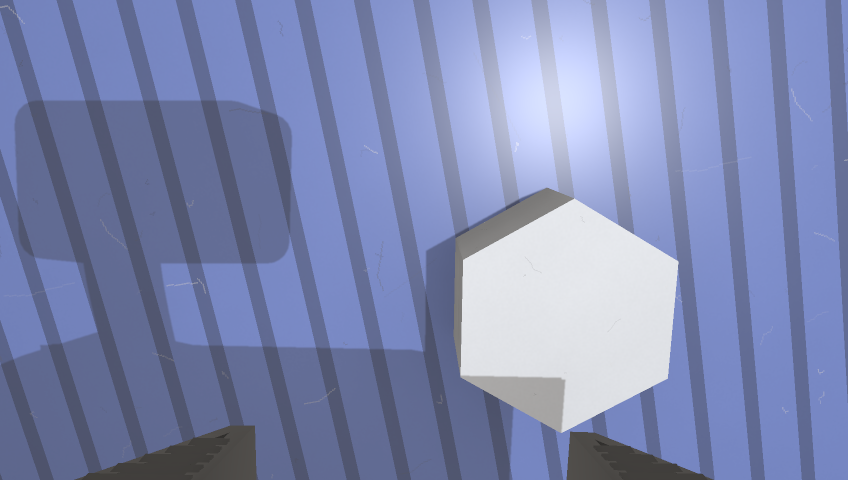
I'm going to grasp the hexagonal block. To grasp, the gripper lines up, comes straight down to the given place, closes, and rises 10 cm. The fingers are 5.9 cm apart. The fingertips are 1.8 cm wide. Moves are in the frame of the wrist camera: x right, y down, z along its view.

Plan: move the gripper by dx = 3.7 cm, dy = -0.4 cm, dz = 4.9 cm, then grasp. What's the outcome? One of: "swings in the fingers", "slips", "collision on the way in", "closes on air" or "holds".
holds

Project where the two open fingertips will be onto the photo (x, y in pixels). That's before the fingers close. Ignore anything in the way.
(441, 381) and (655, 385)
